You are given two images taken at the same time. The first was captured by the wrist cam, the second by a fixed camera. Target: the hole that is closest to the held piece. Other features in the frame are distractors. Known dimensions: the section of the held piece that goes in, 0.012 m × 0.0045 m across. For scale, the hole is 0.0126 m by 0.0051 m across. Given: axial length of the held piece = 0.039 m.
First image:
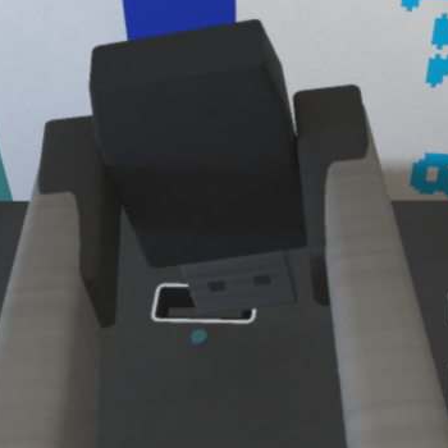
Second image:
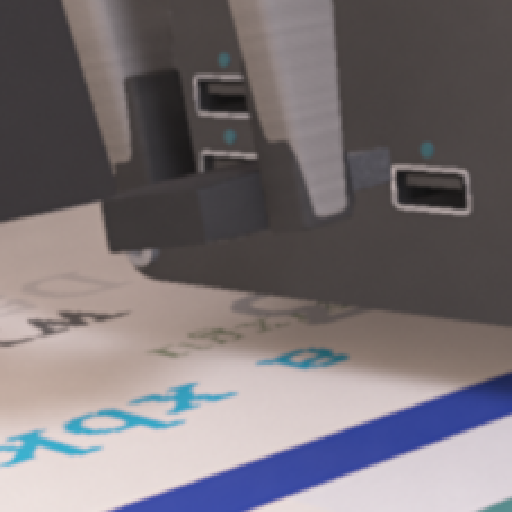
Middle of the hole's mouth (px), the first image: (204, 303)
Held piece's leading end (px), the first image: (247, 295)
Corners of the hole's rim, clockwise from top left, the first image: (160, 286), (255, 287), (251, 320), (154, 318)
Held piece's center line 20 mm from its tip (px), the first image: (215, 187)
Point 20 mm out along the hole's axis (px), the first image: (179, 200)
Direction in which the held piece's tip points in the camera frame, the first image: [0.19, 0.65, 0.73]
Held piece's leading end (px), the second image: (357, 168)
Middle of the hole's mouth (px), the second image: (430, 189)
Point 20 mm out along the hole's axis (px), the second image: (330, 218)
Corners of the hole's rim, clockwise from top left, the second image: (394, 167), (465, 173), (468, 211), (396, 205)
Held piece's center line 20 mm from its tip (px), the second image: (258, 194)
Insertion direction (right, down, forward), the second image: [0.63, -0.09, 0.77]
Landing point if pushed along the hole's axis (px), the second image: (391, 159)
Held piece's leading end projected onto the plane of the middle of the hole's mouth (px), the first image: (253, 328)
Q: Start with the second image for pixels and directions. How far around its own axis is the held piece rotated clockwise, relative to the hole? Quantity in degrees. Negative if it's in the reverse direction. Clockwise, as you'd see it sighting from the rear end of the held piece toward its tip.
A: -8
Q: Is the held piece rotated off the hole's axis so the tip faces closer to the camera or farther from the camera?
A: Farther
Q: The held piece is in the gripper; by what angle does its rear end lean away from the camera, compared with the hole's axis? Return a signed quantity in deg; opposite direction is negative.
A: -3
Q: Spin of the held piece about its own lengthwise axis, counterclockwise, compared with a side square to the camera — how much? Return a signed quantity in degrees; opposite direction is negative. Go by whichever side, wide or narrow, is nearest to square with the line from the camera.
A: -6
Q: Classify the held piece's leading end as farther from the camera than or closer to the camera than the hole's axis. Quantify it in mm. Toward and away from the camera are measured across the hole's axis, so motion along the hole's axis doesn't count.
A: 6 mm farther
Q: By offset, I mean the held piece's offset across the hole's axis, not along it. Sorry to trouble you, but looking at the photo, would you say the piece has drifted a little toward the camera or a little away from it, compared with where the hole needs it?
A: away
